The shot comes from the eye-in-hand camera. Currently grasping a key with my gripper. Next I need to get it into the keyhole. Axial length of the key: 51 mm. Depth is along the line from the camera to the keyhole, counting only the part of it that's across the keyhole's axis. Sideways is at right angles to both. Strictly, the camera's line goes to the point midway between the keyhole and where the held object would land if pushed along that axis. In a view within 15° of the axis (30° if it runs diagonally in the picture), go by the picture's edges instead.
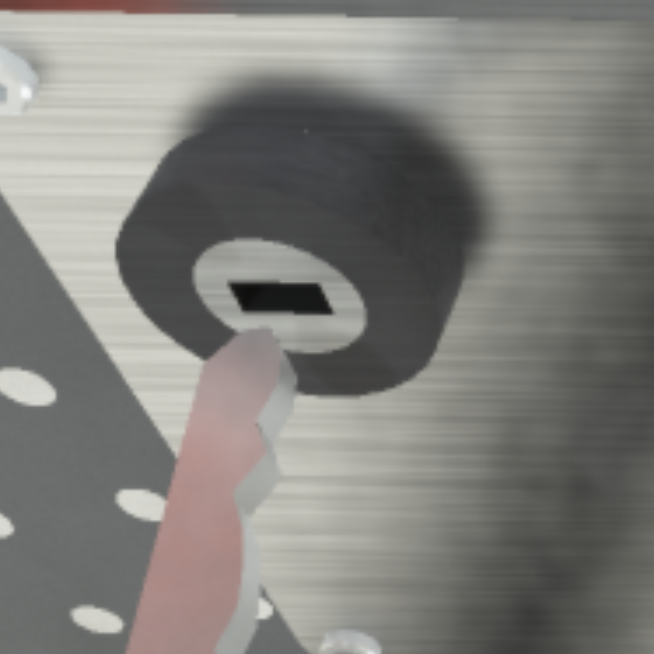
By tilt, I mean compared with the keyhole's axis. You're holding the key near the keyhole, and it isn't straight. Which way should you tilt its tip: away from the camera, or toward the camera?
toward
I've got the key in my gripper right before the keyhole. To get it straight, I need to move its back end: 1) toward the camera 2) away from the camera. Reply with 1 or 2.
2
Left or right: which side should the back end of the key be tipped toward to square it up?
Left
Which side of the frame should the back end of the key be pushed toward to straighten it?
Left
